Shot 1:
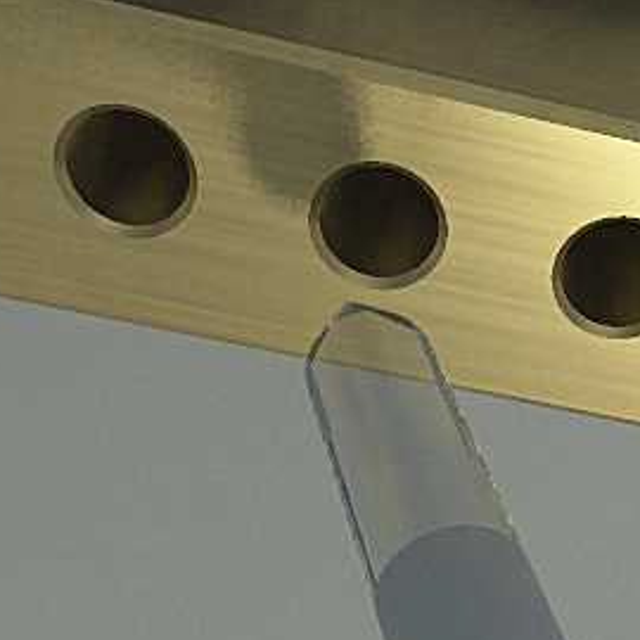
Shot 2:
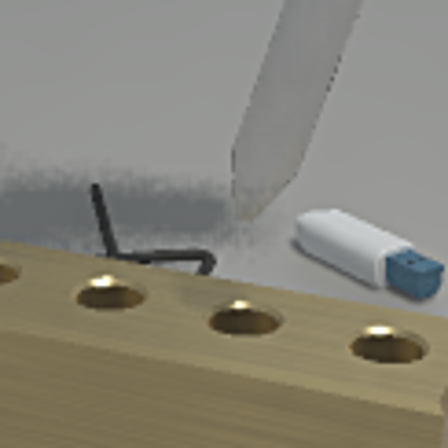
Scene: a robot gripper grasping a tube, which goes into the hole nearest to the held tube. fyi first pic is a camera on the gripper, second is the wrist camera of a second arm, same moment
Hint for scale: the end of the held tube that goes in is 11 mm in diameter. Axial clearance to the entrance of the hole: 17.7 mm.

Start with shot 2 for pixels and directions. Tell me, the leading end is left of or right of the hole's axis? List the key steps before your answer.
Leading end at (243, 218), hole at (243, 318)
Gap along the axis ≈ 17.7 mm
Pushed straight in, it lands at (238, 318)
Its miss has a component of 5.0 px left
Scale that way ≈ 6.03 px/mm
Offset = 5.0 / 6.03 = 0.8 mm
Final answer: Left
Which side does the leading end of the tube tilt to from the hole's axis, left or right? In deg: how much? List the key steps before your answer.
Leading end at (243, 218)
30 mm back along its center line: (308, 43)
If it were straight, that would be at (253, 33)
The difference has a component of 55.8 px right
At about 6.65 px/mm, that's 55.8 / 6.65 = 8.4 mm
Its tail end leans asin(8.4 / 30) = 16° that way, so its leading end points left
Final answer: 16° left
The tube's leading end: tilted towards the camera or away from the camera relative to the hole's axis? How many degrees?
1° away
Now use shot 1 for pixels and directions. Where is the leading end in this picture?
(349, 315)
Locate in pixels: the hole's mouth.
(378, 227)
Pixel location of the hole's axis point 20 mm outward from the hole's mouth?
(356, 328)
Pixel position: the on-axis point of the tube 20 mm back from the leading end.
(393, 431)
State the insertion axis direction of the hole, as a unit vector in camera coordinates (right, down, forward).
[0.00, -0.63, 0.78]
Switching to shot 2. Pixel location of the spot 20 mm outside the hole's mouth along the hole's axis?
(249, 205)
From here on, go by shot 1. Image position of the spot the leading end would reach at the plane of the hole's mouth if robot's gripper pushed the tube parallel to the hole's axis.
(369, 227)
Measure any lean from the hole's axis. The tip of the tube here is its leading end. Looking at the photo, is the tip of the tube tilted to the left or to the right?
To the left.
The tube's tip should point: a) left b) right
b
